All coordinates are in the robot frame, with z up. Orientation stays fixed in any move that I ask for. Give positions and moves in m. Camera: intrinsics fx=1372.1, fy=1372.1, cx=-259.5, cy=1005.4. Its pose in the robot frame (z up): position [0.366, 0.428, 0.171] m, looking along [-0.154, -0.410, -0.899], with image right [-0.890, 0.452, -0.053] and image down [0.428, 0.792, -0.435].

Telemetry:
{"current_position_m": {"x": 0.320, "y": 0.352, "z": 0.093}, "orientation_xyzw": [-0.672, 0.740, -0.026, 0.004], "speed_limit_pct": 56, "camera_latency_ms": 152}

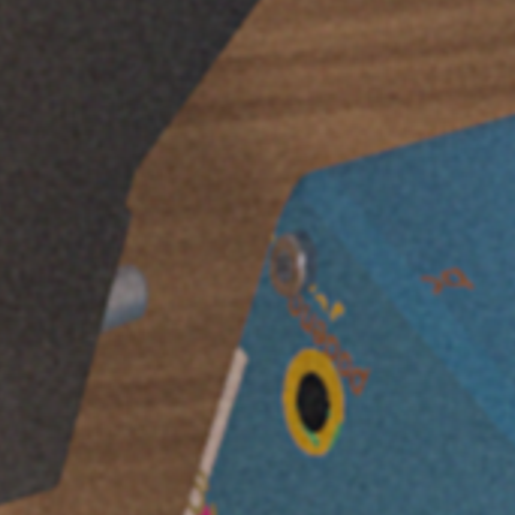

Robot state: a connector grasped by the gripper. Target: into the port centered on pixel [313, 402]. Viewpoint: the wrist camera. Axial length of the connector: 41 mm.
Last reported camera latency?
152 ms
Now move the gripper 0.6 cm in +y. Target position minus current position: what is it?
{"x": 0.000, "y": 0.006, "z": 0.000}
